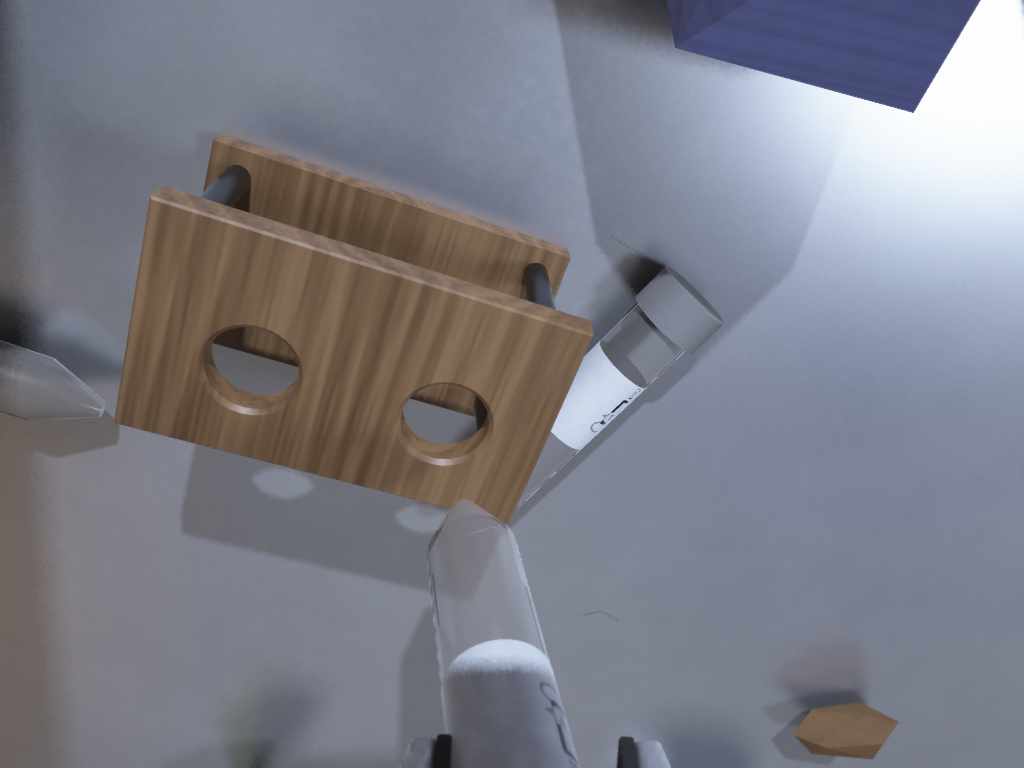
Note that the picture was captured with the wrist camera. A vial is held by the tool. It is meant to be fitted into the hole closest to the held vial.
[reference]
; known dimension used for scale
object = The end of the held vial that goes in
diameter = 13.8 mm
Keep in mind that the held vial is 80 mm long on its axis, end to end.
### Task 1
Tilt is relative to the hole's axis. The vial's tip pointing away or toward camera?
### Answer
away
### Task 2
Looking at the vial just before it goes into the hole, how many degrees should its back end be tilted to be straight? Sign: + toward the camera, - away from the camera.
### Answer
-4°
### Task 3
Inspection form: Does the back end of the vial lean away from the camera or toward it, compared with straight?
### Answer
The back end leans 4° toward the camera.
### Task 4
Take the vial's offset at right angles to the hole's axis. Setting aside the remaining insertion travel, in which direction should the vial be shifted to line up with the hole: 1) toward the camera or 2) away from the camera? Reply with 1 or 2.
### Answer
1
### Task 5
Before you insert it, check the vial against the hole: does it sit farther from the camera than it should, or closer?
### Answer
Farther
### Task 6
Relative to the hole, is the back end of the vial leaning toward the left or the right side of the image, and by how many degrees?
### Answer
Toward the right side, 6 degrees
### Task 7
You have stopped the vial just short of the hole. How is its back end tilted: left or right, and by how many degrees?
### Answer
Right, 6°
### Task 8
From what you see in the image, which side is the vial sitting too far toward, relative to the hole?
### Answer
The right
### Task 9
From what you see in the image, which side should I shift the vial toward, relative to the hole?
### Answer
The left
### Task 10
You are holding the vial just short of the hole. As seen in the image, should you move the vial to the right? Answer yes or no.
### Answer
No
